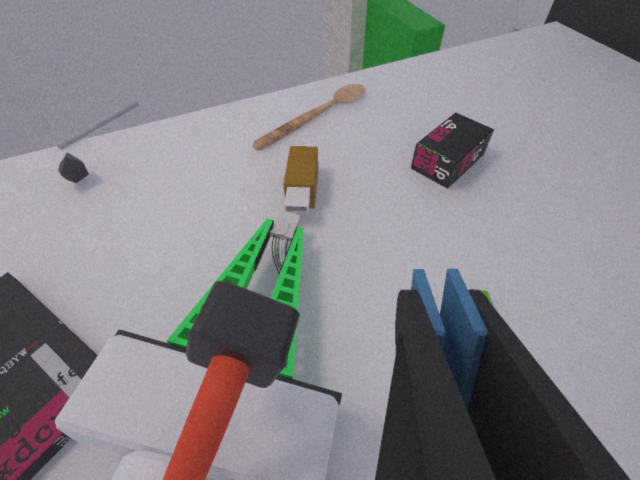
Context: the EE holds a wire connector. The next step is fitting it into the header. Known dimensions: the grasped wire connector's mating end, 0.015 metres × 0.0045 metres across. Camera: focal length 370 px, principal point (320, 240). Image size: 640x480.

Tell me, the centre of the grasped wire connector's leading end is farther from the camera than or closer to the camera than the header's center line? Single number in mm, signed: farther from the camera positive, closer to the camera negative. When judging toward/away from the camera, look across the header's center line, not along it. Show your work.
Leading end at (290, 214), header at (296, 209)
Gap along the axis ≈ 6.5 mm
Pushed straight in, it lands at (291, 207)
Its miss has a component of 0.3 px closer to the camera
Scale that way ≈ 0.89 px/mm
Offset = 0.3 / 0.89 = 0.3 mm
=> -0.3

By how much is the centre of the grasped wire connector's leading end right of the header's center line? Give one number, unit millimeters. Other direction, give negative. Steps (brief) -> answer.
Leading end at (290, 214), header at (296, 209)
Gap along the axis ≈ 6.5 mm
Pushed straight in, it lands at (291, 207)
Its miss has a component of 5.5 px left
Scale that way ≈ 1.33 px/mm
Offset = 5.5 / 1.33 = 4.1 mm
=> -4.1

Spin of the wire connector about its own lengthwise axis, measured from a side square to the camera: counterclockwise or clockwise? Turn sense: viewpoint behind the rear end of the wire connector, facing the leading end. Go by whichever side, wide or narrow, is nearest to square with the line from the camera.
counterclockwise

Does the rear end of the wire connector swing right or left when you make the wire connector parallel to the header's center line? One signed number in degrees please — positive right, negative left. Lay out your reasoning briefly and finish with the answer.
Leading end at (290, 214)
20 mm back along its center line: (282, 235)
If it were straight, that would be at (286, 235)
The difference has a component of 4.7 px left
At about 1.42 px/mm, that's 4.7 / 1.42 = 3.3 mm
Its rear end leans asin(3.3 / 20) = 9° that way, so its leading end points right
=> 9

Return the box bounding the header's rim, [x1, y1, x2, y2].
[286, 206, 306, 211]

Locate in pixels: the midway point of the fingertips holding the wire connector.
(284, 228)

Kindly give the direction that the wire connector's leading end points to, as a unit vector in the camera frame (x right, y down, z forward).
[0.23, -0.77, 0.59]

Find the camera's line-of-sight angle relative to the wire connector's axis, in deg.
52 degrees

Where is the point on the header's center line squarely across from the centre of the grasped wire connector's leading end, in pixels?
(295, 215)
